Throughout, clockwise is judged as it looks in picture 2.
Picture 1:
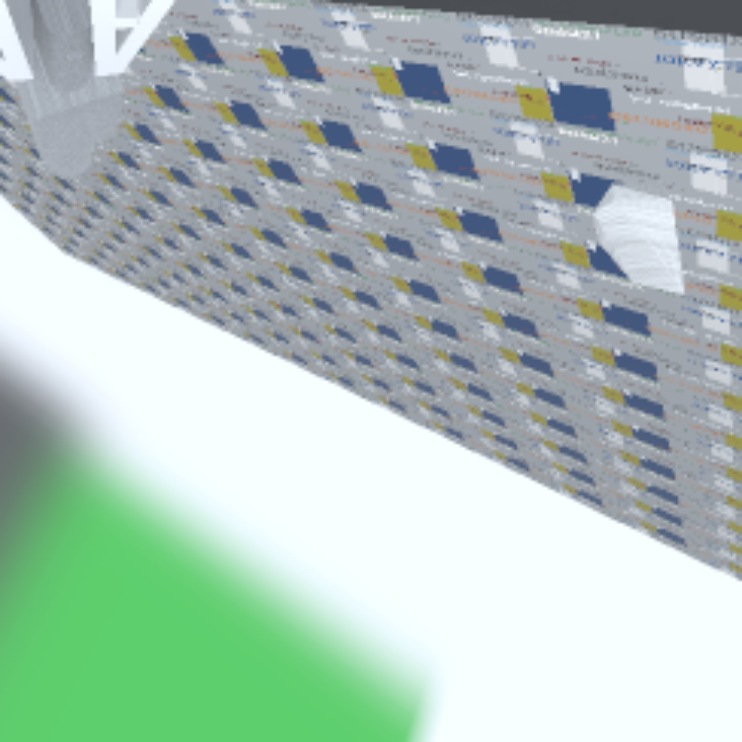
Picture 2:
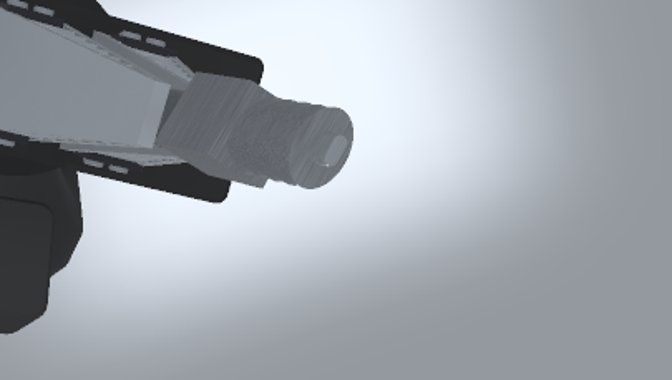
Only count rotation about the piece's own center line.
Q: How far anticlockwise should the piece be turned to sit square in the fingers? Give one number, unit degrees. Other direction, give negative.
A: 17

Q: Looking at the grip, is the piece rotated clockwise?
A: Yes
